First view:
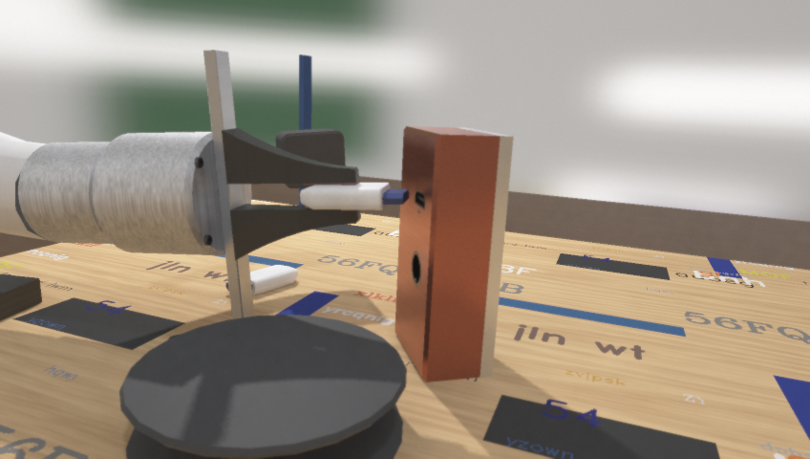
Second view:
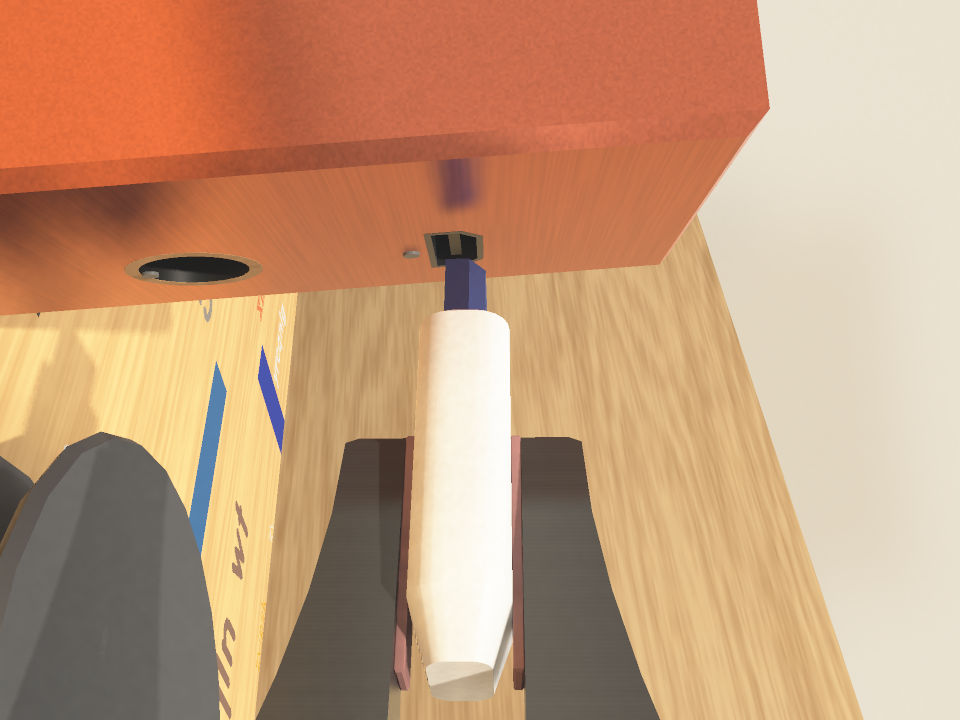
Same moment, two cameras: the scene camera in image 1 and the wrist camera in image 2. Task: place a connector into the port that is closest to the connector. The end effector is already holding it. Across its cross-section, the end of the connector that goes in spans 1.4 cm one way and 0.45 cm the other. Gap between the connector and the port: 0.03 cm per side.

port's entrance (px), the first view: (419, 199)
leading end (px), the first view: (406, 196)
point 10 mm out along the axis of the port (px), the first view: (397, 199)
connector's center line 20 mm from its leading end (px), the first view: (361, 196)
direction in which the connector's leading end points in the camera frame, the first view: [0.98, 0.02, -0.20]
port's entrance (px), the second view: (455, 249)
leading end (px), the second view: (467, 295)
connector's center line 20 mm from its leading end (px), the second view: (465, 441)
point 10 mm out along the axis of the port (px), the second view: (461, 331)
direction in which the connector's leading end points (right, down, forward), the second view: [0.01, -0.83, 0.56]
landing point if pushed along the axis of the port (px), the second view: (464, 247)
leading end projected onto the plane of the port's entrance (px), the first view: (419, 196)
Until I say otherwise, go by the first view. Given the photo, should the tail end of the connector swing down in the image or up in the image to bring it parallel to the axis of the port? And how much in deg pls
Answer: 0.7 degrees down
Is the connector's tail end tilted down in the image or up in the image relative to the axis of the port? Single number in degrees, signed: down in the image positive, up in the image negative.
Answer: -0.7
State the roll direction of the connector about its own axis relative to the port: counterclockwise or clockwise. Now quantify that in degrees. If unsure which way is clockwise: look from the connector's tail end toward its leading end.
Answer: 0.0 degrees
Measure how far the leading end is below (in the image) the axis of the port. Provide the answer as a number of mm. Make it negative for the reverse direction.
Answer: -1.2
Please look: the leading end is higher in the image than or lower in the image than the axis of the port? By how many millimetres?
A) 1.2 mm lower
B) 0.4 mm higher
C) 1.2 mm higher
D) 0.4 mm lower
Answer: C
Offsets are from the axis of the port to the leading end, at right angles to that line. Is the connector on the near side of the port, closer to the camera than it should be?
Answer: No
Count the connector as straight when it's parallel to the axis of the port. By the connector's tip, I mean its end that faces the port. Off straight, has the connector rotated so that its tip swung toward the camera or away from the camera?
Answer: Toward the camera
